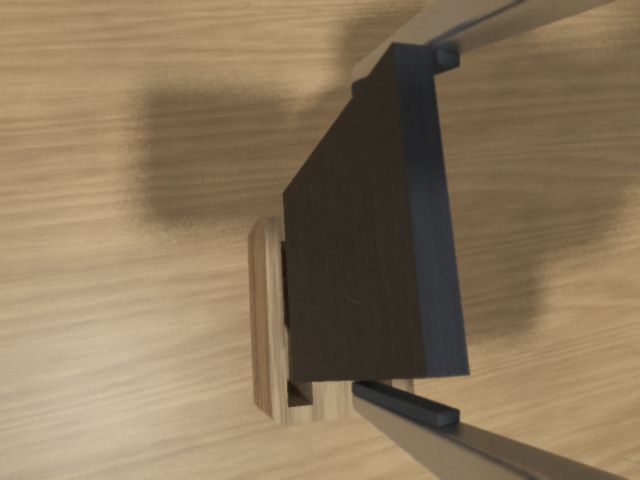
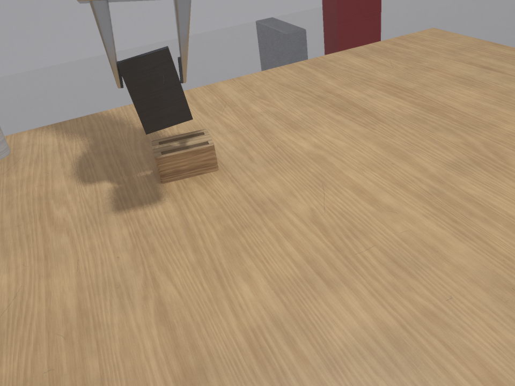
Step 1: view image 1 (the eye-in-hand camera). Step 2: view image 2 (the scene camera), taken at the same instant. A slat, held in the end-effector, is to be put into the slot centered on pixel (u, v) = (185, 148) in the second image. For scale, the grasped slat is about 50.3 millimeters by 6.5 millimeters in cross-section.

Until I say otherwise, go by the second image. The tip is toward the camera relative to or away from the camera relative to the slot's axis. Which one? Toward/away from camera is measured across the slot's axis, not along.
toward
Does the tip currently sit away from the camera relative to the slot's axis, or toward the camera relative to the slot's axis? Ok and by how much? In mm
toward, 7 mm
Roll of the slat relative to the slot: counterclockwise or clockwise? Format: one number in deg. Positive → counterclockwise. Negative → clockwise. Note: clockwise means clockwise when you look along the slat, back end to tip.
-1
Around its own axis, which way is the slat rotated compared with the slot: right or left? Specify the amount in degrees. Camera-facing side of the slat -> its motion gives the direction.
left, 1°
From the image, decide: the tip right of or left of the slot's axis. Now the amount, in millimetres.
left, 11 mm
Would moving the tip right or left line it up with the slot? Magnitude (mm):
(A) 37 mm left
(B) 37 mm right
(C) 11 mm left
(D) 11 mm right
D
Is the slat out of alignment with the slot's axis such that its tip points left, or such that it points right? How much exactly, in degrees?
right, 7°
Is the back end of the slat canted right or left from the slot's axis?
left
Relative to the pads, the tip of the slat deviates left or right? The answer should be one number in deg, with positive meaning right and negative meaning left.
+13
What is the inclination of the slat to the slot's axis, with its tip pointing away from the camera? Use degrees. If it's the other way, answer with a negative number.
0
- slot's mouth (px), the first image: (296, 322)
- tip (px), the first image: (299, 284)
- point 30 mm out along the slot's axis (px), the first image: (324, 324)
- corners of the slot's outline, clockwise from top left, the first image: (280, 240), (305, 240), (313, 404), (287, 407)
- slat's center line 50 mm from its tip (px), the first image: (366, 240)
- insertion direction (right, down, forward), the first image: [-0.29, 0.12, 0.95]
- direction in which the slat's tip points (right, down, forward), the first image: [-0.28, 0.23, 0.93]
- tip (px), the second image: (169, 125)
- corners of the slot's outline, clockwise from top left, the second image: (160, 151), (207, 141), (209, 144), (161, 155)
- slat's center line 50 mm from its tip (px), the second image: (152, 80)
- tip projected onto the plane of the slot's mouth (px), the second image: (175, 152)
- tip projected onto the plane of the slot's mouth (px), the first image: (273, 288)
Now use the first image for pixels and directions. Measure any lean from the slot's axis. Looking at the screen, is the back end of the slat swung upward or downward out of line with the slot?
upward
